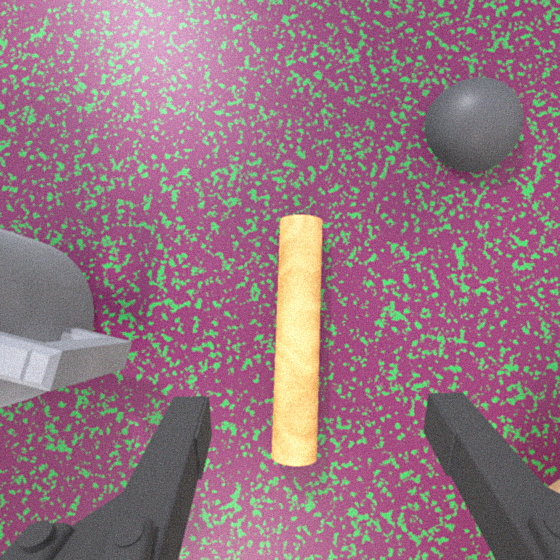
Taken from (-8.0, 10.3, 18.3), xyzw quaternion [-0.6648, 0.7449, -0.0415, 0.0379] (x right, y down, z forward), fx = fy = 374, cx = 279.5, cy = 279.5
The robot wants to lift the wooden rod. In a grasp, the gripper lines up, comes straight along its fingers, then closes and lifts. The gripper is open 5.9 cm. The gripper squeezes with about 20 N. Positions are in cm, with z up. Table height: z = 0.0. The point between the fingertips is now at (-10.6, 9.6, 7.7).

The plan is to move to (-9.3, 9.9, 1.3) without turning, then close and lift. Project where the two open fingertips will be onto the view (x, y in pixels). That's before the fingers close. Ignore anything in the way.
(226, 350) and (357, 348)

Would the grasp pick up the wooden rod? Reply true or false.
true

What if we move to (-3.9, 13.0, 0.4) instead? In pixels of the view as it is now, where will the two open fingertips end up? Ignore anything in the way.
(156, 245) and (277, 244)

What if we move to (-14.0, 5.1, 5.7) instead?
(370, 491) and (554, 488)

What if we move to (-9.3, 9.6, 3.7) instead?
(227, 353) and (379, 351)
